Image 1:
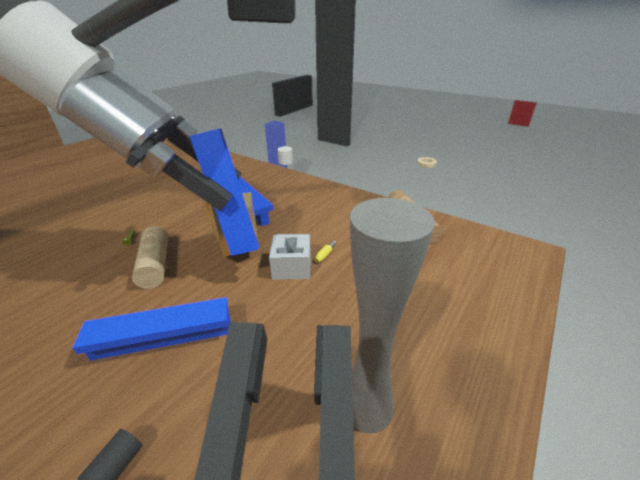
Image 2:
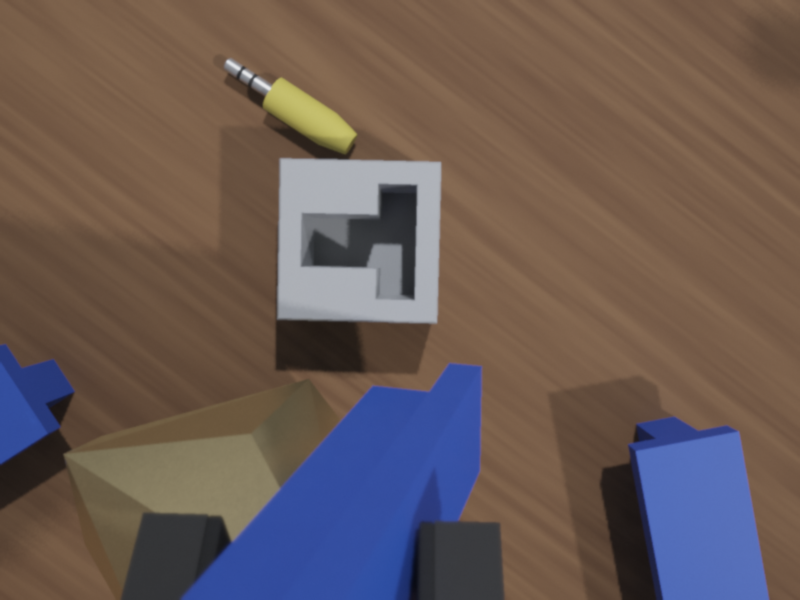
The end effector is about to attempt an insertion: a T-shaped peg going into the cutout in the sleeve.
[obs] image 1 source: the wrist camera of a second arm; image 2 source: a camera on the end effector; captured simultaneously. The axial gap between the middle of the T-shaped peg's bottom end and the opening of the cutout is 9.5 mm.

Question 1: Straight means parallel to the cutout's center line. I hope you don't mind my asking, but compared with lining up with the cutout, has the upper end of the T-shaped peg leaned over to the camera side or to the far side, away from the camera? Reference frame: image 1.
Far side
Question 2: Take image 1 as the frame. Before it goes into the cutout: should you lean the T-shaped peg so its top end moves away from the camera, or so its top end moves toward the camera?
toward
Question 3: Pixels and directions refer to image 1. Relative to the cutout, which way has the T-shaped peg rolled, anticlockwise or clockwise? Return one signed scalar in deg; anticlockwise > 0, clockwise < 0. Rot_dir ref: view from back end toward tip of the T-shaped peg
0
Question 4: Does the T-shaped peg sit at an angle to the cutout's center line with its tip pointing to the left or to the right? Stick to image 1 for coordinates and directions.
Right
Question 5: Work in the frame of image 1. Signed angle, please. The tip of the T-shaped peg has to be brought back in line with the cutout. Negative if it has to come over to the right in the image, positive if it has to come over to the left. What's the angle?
10°
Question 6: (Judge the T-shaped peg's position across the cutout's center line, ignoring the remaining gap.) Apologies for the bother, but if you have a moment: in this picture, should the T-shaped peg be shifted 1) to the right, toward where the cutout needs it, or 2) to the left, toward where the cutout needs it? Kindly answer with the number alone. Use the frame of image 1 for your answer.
1
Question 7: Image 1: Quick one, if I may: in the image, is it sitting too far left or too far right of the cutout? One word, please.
left
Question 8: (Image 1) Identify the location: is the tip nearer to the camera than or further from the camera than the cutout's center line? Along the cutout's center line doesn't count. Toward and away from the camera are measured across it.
Nearer
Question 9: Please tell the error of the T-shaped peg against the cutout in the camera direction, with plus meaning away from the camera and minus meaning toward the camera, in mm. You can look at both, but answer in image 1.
-8.8 mm
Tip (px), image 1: (247, 247)
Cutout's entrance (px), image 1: (290, 245)
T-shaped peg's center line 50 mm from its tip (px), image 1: (230, 194)
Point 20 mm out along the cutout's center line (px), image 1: (289, 227)
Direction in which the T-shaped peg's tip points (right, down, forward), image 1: [0.23, 0.93, 0.30]
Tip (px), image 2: (426, 413)
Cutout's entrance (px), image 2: (358, 241)
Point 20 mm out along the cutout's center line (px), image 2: (351, 239)
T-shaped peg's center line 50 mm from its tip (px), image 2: (342, 538)
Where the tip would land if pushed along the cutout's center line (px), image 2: (425, 405)
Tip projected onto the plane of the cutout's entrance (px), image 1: (249, 255)
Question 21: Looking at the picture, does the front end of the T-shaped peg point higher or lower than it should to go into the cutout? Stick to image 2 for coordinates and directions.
higher
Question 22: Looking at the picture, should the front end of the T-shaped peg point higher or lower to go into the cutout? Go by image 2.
lower
